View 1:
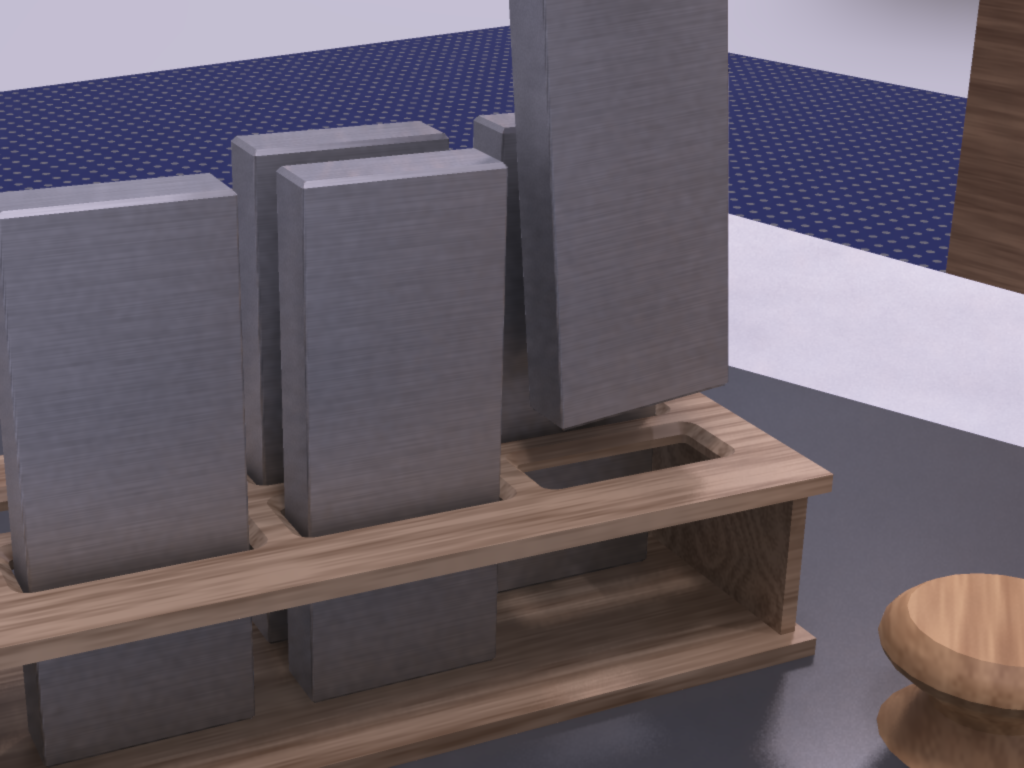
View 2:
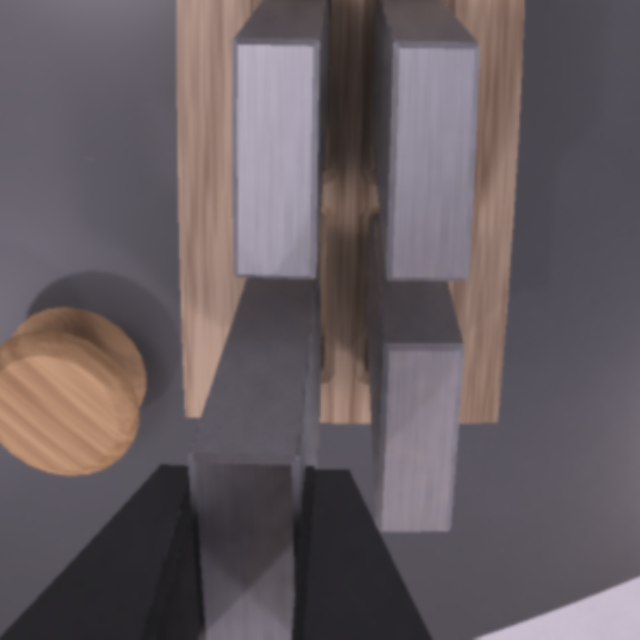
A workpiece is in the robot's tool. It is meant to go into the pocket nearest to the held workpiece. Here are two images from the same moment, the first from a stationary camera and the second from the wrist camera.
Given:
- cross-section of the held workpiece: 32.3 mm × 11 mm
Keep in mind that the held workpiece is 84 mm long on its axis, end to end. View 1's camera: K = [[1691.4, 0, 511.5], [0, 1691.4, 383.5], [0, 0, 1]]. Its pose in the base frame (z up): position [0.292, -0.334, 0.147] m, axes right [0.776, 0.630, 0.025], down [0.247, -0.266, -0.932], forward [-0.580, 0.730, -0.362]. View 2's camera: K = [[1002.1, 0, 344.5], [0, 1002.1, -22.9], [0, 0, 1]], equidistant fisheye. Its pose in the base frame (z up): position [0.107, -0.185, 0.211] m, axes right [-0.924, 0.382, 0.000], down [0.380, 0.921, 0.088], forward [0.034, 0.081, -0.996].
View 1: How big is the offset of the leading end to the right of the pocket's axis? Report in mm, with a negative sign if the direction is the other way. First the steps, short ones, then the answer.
Leading end at x=630, y=397, pocket at x=621, y=453
Gap along the axis ≈ 9.9 mm
Pushed straight in, it lands at x=627, y=452
Its miss has a component of 6.0 px right
Scale that way ≈ 5.97 px/mm
Offset = 6.0 / 5.97 = 1.0 mm
Final answer: 1.0
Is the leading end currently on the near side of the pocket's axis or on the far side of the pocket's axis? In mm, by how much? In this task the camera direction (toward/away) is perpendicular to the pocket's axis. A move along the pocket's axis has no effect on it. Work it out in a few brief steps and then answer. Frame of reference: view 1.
View 1: leading end at x=630, y=397, pocket at x=621, y=453
View 2: leading end at x=290, y=324, pocket at x=292, y=297
Let g be the gap along the axis, d the offset away from view 1's camera, and s the offset to the right in view 1
s ≈ 1.0 mm
In view 1 it looks 9.4 mm out along the axis: 0.92 g + 0.4 d = 9.4
In view 2 it looks 0.1 mm across the axis (right is positive): 0.9 d - 0.44 s = 0.1
Solving: g = 10.0 mm, d = 0.6 mm
Final answer: Far side, 0.6 mm
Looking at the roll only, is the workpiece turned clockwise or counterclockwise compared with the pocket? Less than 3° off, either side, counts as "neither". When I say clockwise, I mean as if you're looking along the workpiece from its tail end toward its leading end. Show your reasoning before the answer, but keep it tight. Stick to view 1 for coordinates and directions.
Across its leading end, its midline runs from x=548, y=420 to x=707, y=376
Matched to the pocket, that would run from x=547, y=419 to x=709, y=376
So it's rolled about 1° counterclockwise
Final answer: neither
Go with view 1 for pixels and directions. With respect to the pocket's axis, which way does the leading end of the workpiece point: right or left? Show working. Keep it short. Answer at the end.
Leading end at x=630, y=397
50 mm back along its center line: x=622, y=101
If it were straight, that would be at x=646, y=98
The difference has a component of 23.9 px left
At about 6.48 px/mm, that's 23.9 / 6.48 = 3.7 mm
Its tail end leans asin(3.7 / 50) = 4° that way, so its leading end points right
Final answer: Right
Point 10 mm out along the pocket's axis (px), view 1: x=624, y=398
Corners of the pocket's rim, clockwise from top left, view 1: x=514, y=456, x=685, y=425, x=725, y=451, x=550, y=485
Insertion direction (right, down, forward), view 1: [-0.03, 0.93, 0.36]
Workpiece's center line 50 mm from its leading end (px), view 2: x=270, y=447
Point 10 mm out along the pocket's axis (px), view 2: x=290, y=318
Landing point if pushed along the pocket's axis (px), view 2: x=292, y=302
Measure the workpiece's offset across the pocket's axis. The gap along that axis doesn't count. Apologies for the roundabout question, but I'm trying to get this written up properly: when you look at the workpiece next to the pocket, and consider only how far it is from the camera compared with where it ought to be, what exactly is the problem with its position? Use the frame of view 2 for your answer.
It's too far from the camera
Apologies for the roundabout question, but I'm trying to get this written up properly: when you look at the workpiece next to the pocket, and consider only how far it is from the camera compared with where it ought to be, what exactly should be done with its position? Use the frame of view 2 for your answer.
Move it closer to the camera
